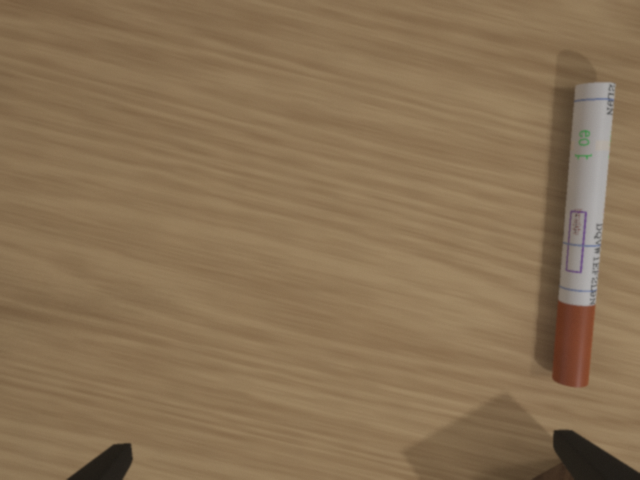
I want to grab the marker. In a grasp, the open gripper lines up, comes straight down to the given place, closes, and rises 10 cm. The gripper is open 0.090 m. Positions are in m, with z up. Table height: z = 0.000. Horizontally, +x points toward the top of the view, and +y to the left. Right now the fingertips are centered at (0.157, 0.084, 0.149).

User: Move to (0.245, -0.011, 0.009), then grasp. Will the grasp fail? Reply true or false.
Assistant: false

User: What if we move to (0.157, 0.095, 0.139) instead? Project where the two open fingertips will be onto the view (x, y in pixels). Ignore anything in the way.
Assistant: (99, 429) and (486, 416)

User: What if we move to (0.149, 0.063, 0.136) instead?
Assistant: (240, 453) and (619, 441)

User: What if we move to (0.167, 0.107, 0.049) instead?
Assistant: (164, 290) and (389, 282)
